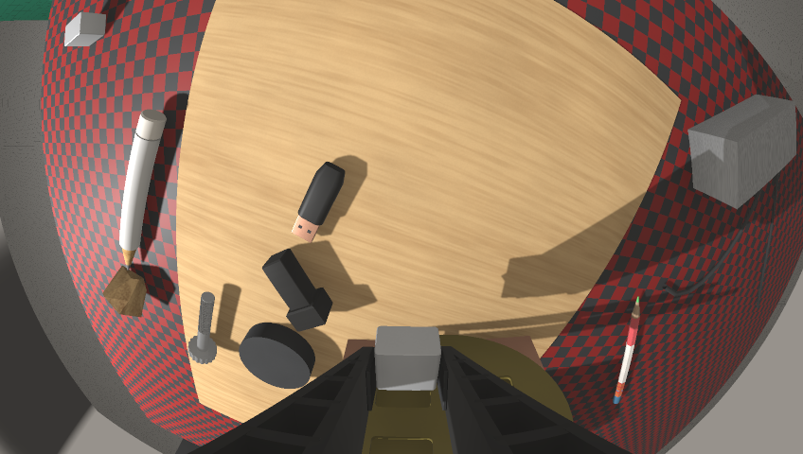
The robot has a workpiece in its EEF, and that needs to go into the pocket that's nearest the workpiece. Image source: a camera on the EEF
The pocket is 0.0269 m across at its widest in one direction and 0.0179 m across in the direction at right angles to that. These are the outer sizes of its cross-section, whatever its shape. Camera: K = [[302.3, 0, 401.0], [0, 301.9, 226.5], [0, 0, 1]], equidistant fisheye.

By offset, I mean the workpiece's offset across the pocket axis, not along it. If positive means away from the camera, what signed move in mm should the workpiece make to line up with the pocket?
+2 mm

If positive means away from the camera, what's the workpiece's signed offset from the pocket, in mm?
-2 mm

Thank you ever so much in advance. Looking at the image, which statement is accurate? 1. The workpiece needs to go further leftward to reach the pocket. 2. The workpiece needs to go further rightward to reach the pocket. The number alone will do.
1

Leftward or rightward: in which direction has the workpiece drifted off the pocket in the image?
Rightward
